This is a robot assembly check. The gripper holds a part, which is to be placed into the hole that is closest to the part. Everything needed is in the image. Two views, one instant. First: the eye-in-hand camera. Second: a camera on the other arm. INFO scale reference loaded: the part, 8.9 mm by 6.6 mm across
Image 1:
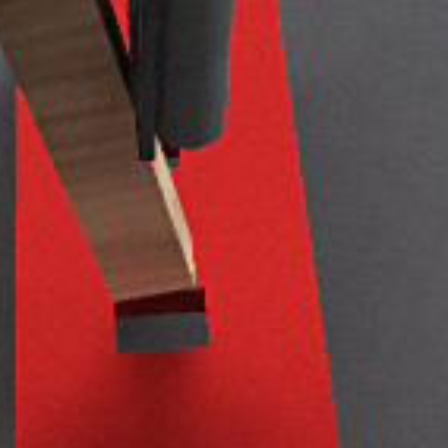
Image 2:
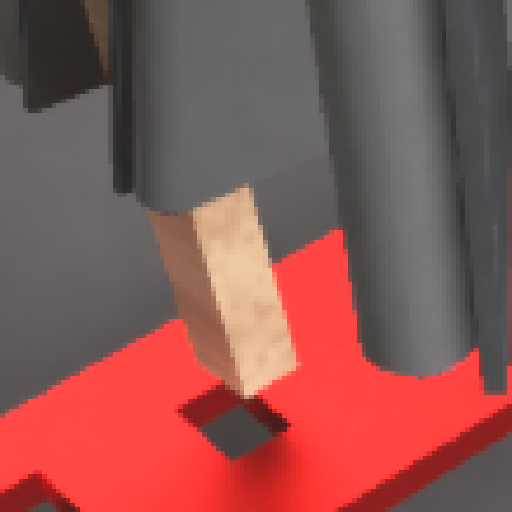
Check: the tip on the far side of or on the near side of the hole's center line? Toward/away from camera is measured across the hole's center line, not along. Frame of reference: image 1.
far side
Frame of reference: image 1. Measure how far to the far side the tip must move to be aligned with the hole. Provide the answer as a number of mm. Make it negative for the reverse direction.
-2.8
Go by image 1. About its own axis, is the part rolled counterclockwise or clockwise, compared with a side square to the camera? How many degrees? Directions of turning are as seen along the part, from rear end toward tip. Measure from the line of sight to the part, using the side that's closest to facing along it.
13.4 degrees clockwise
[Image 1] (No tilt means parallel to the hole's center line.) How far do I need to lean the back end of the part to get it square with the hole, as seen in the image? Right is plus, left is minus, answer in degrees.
9.6°
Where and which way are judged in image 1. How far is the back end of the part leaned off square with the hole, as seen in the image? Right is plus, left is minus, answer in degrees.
-9.6°
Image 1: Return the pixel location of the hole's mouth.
(159, 320)
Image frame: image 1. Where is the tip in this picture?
(152, 269)
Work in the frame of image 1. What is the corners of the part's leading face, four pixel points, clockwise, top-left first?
(110, 251), (190, 236), (195, 286), (113, 302)
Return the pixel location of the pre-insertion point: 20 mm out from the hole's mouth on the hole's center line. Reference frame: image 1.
(149, 200)
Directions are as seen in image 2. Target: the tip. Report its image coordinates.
(246, 364)
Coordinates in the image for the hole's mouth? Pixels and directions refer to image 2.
(233, 417)
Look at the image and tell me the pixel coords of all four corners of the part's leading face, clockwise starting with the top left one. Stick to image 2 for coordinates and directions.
(195, 363), (247, 332), (298, 366), (246, 398)
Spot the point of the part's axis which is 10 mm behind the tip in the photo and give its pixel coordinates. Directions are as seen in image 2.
(223, 284)
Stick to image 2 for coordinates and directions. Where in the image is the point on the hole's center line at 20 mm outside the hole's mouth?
(208, 272)
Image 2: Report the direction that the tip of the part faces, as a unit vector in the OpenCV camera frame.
[0.10, 0.70, 0.70]
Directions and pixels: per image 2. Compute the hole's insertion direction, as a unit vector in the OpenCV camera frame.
[-0.03, 0.62, 0.78]
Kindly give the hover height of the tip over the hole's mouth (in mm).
5.5
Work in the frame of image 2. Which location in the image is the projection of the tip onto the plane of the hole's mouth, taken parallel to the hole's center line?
(253, 402)
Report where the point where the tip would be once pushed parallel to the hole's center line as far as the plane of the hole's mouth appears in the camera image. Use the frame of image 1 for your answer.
(155, 299)
